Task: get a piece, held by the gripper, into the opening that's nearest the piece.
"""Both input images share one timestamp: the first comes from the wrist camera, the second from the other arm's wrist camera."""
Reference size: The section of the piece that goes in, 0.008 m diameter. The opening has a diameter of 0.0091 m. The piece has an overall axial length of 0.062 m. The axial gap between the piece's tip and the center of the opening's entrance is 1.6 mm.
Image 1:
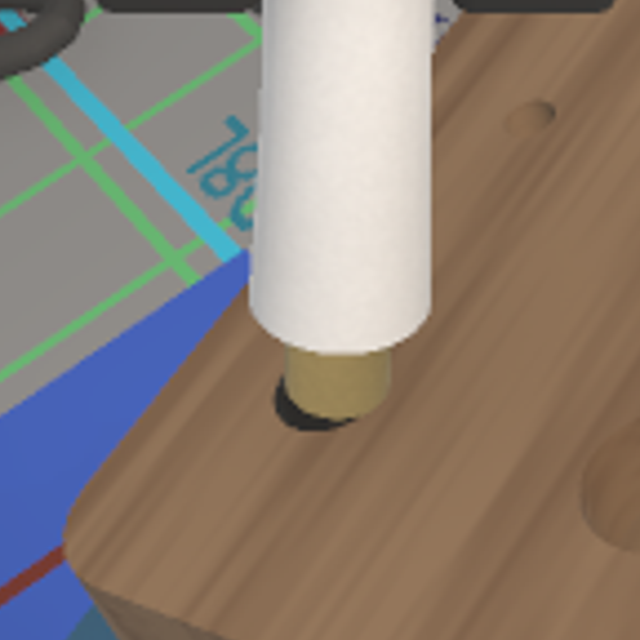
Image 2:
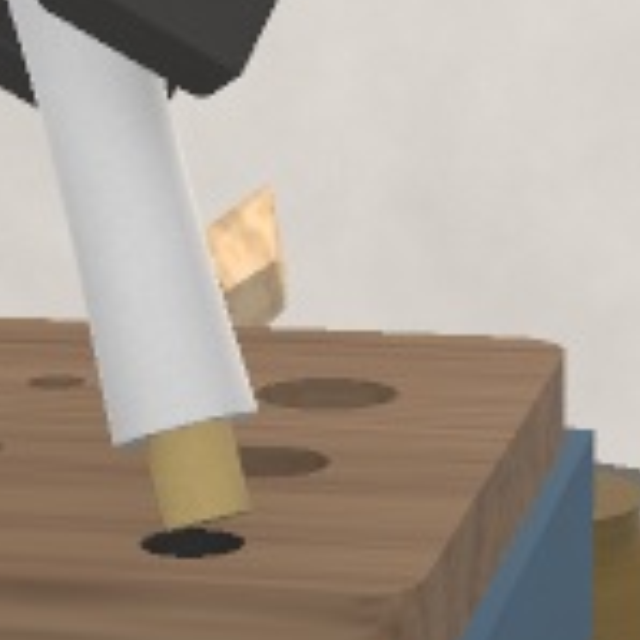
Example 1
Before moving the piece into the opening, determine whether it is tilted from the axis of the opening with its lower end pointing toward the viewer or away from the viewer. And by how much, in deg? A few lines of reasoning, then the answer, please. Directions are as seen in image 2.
If it were straight, the piece would be seen about 75° from end-on
It's seen about 93° from end-on
Its tail end leans 93 - 75 = 18° away from the viewer, so its lower end points toward the viewer
=> Toward, 18°
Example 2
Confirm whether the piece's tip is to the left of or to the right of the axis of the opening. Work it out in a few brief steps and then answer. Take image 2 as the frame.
Lower end at [208, 521], opening at [192, 543]
Gap along the axis ≈ 1.6 mm
Pushed straight in, it lands at [209, 537]
Its miss has a component of 17.0 px to the right
Scale that way ≈ 11.06 px/mm
Offset = 17.0 / 11.06 = 1.5 mm
=> Right
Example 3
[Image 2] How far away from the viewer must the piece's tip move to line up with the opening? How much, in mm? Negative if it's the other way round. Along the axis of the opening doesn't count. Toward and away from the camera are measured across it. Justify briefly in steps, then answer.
Image 2: lower end at [208, 521], opening at [192, 543]
Image 1: lower end at [337, 386], opening at [331, 383]
Let g be the gap along the axis, d the offset away from image 2's camera, and s the offset to the right in image 2
s ≈ 1.5 mm
In image 2 it looks 2.0 mm out along the axis: 0.96 g + 0.27 d = 2.0
In image 1 it looks 0.3 mm across the axis (right is positive): 0.75 d - 0.66 s = 0.3
Solving: g = 1.6 mm, d = 1.7 mm
=> -1.7
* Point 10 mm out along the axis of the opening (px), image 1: [284, 294]
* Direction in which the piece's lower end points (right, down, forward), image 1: [-0.03, 0.86, 0.50]
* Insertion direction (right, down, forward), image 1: [0.35, 0.76, 0.56]
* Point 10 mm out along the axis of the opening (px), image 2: [190, 435]
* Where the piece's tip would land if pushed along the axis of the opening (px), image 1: [344, 399]
